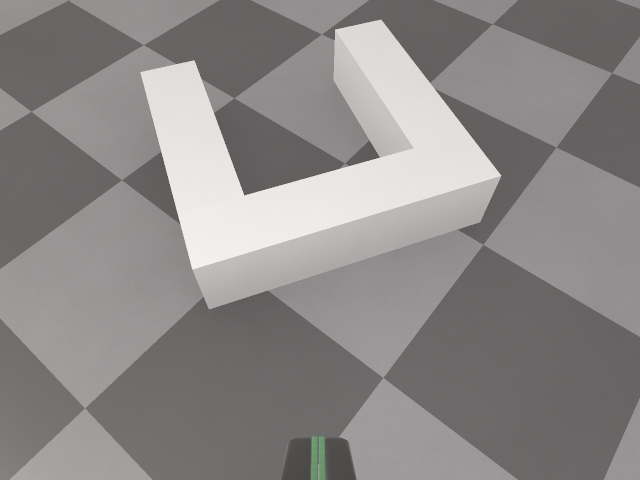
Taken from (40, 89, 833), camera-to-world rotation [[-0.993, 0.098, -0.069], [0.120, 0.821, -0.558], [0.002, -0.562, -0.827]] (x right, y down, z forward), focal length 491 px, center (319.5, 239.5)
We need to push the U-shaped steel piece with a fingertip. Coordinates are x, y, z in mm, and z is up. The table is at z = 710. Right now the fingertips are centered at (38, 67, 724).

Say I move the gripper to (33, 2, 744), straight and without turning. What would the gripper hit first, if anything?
Nothing

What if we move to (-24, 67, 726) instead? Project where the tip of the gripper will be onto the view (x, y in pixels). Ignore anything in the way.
(601, 405)
